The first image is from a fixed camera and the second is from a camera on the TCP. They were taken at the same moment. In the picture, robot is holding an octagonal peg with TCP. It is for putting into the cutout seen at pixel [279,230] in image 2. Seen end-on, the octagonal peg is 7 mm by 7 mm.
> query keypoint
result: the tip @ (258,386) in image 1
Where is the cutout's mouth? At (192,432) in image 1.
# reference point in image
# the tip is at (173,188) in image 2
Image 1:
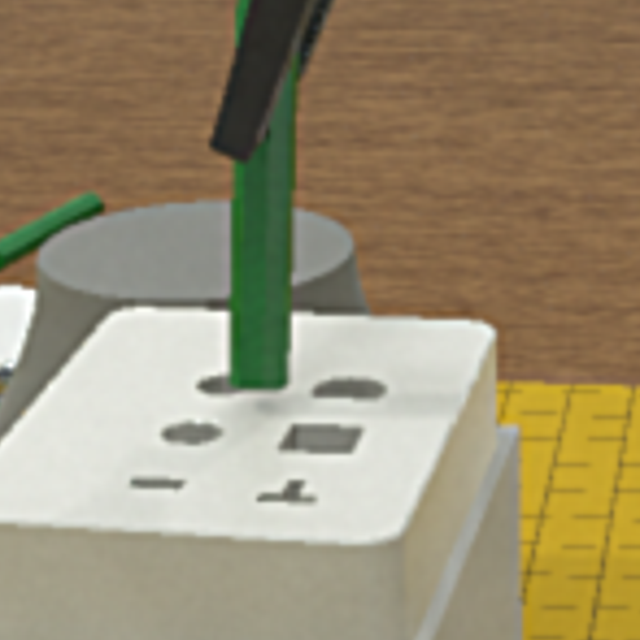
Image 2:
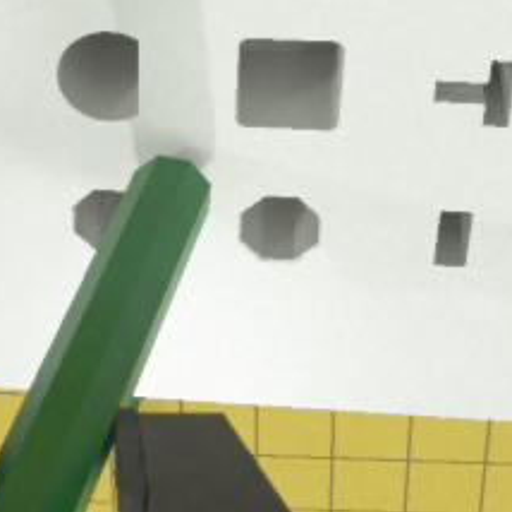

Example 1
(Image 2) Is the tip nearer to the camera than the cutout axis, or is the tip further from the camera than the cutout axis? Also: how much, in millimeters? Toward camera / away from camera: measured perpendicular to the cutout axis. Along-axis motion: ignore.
Nearer, 6 mm
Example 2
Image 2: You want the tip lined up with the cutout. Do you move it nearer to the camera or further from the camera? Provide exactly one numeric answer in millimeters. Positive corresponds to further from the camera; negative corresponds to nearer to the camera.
6
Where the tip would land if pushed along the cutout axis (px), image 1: (259,404)
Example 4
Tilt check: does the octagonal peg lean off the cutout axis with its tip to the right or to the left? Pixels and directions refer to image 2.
Right
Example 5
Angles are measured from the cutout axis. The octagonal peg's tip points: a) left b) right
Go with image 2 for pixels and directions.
b
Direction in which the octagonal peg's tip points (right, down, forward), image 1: [-0.02, 0.98, 0.18]
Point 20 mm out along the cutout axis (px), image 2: (275,375)
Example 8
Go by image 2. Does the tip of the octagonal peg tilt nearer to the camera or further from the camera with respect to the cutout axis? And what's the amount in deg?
Further, 1.2 deg
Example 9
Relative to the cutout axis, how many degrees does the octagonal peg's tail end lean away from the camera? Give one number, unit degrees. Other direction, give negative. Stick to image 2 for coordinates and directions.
-1.2
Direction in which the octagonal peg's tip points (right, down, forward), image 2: [0.30, -0.56, 0.77]
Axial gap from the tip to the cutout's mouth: 2 mm
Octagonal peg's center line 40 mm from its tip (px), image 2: (37,492)
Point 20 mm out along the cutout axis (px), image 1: (183,273)
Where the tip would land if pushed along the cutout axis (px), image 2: (174,173)
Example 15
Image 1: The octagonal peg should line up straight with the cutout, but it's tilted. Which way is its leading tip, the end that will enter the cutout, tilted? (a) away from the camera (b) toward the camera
b
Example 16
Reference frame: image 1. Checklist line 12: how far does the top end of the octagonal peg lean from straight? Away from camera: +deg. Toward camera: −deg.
9.5°
